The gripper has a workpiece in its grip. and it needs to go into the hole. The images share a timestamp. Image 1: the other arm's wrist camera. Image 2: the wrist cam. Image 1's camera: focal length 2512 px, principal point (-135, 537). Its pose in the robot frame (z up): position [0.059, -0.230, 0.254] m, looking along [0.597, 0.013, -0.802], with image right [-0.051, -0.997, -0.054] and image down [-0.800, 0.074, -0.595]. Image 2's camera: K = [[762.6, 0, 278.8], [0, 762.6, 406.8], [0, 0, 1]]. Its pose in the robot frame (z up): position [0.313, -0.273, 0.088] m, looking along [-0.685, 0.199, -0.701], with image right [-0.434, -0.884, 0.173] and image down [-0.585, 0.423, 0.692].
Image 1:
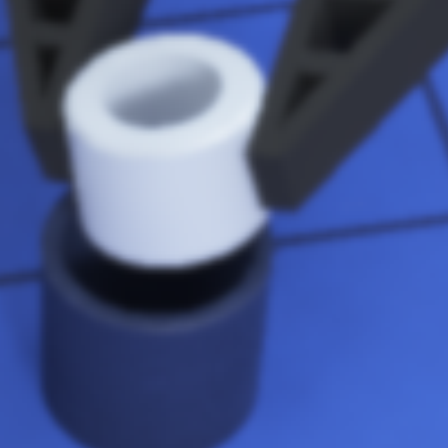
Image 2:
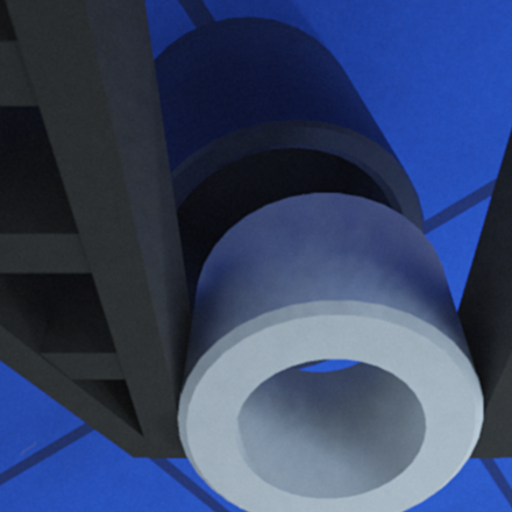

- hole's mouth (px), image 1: (157, 240)
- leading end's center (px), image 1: (176, 202)
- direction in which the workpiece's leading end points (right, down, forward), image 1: [0.19, 0.68, 0.71]
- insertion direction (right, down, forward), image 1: [0.05, 0.59, 0.80]
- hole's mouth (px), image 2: (283, 265)
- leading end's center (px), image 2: (321, 310)
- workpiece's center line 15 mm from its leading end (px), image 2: (329, 421)
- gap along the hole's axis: 8 mm
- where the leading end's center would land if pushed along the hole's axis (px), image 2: (304, 264)
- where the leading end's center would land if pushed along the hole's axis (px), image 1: (173, 245)
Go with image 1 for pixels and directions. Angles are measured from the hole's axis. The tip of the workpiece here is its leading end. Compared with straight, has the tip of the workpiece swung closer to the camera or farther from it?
closer
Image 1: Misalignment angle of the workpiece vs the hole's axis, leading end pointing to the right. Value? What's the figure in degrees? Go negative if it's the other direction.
8
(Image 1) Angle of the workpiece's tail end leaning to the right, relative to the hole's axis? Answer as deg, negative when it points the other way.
-8
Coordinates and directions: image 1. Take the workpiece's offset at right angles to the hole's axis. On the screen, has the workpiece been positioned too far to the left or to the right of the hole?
It has been positioned too far to the right.
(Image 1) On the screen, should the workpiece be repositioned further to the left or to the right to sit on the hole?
It should be repositioned further to the left.
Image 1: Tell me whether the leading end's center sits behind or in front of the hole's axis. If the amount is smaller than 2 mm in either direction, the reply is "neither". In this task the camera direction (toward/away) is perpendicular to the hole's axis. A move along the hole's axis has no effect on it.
neither
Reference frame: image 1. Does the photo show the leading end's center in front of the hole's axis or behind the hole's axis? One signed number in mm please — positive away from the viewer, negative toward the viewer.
-1
